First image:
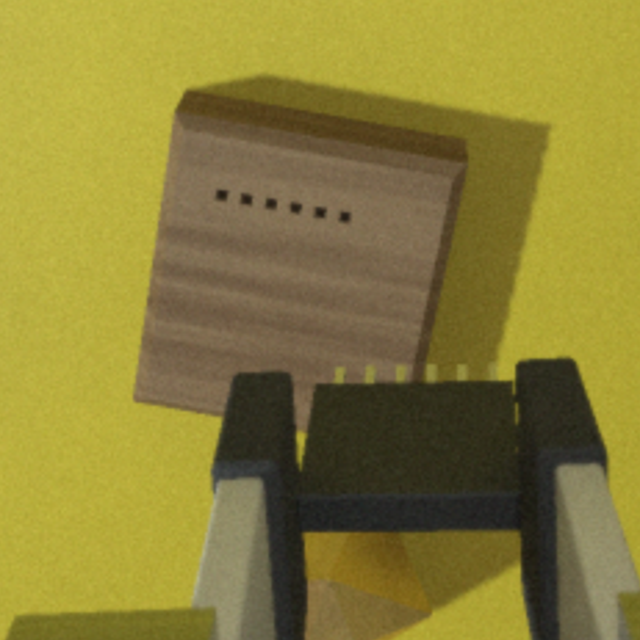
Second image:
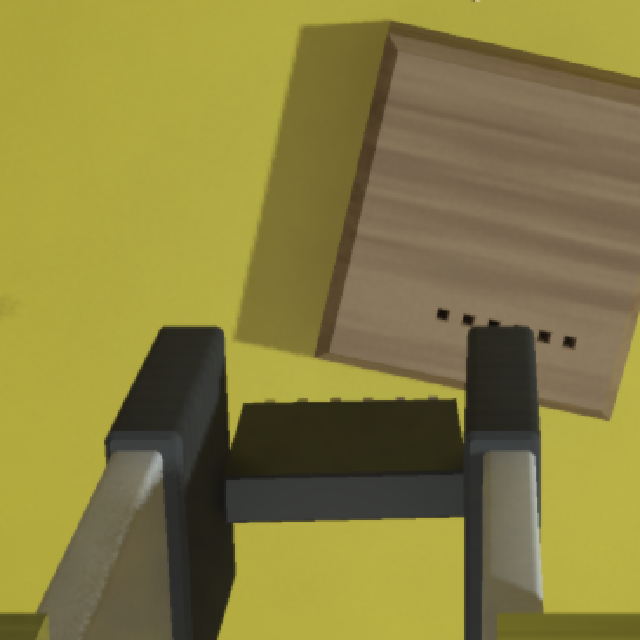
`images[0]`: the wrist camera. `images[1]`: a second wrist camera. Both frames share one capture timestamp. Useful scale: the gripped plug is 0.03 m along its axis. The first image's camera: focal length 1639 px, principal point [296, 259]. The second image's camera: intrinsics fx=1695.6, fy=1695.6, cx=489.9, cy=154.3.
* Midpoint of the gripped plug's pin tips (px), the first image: [416, 368]
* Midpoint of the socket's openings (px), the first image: [283, 206]
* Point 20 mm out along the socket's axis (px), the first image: [271, 256]
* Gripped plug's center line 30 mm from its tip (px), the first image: [407, 513]
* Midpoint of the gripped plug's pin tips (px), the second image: [351, 402]
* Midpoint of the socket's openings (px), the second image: [505, 328]
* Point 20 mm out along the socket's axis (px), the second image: [512, 379]
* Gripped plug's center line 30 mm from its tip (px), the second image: [345, 496]
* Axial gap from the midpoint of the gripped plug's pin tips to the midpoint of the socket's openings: 43.4 mm
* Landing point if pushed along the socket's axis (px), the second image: [368, 286]
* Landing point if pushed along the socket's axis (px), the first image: [417, 241]
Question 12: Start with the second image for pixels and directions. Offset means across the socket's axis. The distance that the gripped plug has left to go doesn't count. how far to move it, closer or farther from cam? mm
farther, 5.9 mm
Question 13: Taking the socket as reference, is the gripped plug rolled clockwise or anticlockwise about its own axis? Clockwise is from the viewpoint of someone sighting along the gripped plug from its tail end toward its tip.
Anticlockwise
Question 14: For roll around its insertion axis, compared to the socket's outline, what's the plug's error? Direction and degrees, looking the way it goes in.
Counterclockwise 13°
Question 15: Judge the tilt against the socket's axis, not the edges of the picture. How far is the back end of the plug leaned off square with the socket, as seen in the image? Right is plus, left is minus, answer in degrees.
2°
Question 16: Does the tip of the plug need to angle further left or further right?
Further right
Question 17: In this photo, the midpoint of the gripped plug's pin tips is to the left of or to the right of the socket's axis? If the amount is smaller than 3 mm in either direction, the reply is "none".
Left
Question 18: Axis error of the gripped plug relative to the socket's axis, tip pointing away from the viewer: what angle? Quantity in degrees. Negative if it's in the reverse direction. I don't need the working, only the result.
4
